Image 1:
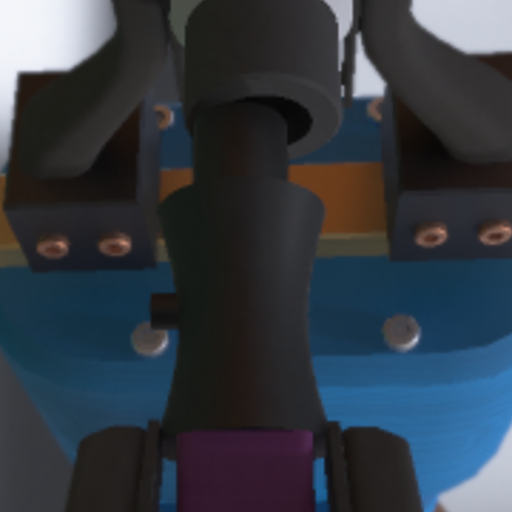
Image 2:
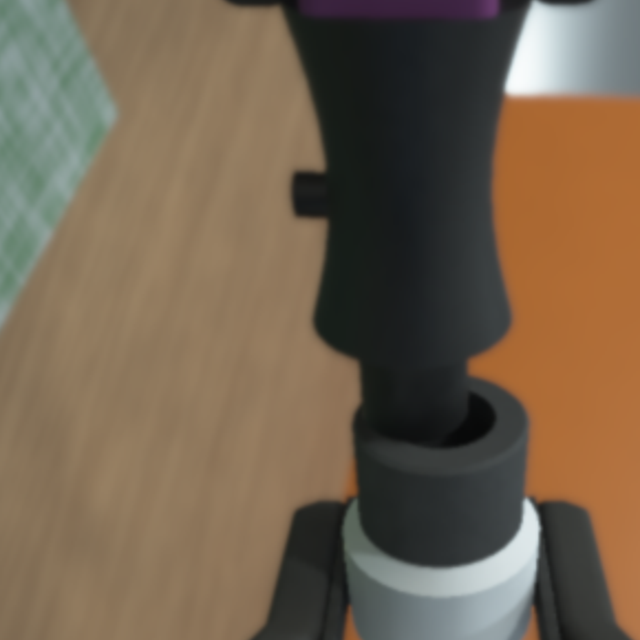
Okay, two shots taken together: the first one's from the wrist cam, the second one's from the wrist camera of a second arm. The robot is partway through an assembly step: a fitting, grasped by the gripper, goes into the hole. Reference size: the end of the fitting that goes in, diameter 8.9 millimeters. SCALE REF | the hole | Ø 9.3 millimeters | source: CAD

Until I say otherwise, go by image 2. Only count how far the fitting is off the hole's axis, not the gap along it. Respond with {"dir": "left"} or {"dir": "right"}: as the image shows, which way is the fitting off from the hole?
{"dir": "left"}

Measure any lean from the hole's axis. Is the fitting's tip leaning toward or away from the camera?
It's leaning away from the camera.

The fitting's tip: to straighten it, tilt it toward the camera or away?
Toward, by 3°.

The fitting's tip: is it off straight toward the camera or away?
Away, by 3°.
